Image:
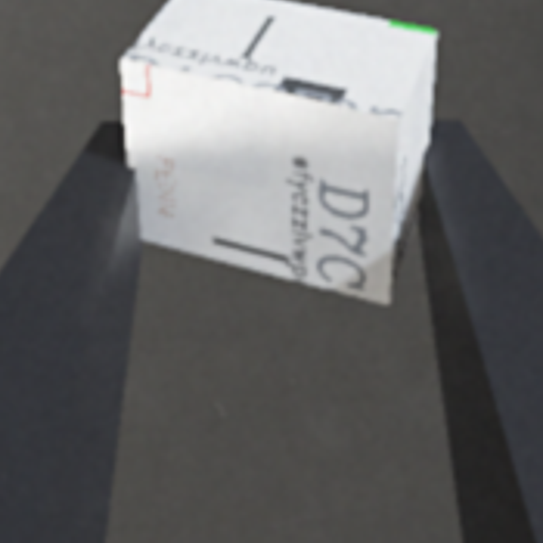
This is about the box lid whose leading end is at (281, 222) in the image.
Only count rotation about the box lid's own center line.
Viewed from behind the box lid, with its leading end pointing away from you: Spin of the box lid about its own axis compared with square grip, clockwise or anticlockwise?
clockwise

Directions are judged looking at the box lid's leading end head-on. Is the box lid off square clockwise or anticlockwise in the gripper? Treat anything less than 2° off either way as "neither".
anticlockwise
